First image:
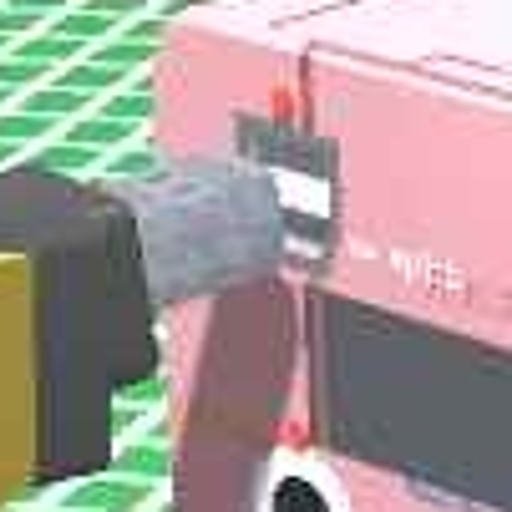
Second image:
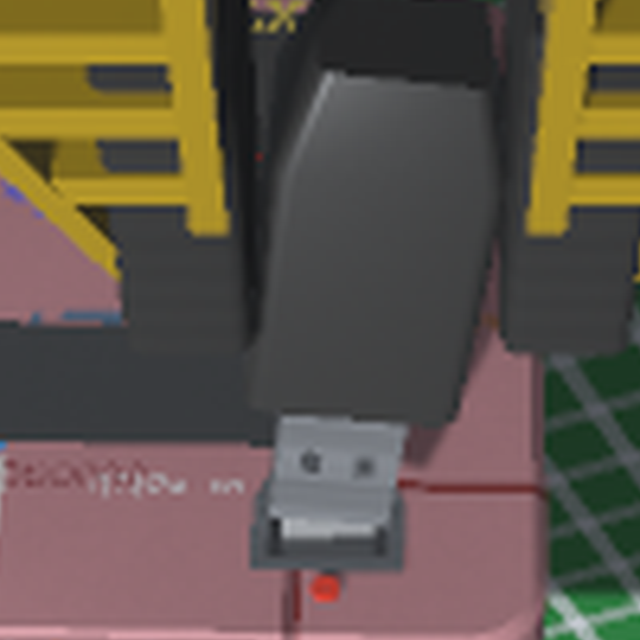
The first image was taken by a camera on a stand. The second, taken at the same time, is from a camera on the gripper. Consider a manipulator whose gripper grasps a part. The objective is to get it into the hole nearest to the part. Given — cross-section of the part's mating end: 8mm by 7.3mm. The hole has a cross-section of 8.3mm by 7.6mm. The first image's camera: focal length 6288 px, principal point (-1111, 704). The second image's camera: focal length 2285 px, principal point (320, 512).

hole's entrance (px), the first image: (289, 196)
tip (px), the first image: (252, 207)
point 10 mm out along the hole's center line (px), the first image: (170, 232)
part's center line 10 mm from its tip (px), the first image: (123, 255)
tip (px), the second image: (328, 485)
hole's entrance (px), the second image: (328, 513)
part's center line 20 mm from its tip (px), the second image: (365, 261)
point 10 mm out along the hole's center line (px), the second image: (326, 421)
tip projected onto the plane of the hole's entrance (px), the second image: (328, 513)
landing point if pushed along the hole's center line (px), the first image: (289, 196)

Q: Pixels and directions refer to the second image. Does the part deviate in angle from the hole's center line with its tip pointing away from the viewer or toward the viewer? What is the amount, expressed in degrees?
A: toward, 6 degrees

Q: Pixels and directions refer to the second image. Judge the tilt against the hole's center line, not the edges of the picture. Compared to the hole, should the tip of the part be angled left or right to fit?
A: Right.

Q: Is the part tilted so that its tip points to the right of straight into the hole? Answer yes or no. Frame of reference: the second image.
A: no
